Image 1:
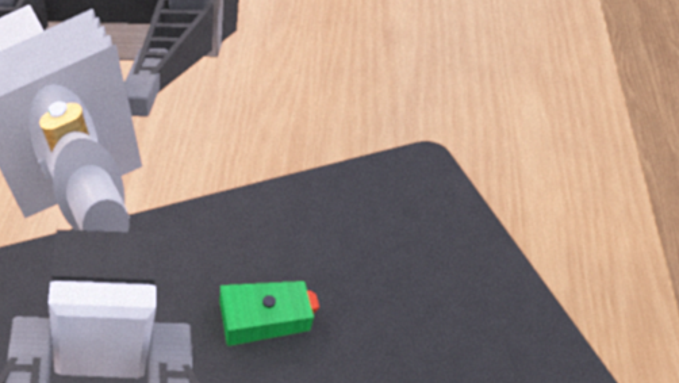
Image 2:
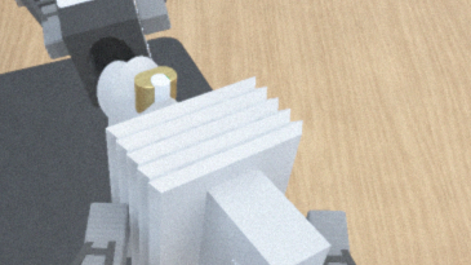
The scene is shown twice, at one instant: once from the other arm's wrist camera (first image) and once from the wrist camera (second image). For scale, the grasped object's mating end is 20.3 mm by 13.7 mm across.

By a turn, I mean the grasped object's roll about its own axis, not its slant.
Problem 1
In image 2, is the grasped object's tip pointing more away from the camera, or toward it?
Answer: Away

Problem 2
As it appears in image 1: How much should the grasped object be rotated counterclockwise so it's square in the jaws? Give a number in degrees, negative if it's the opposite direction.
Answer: -5
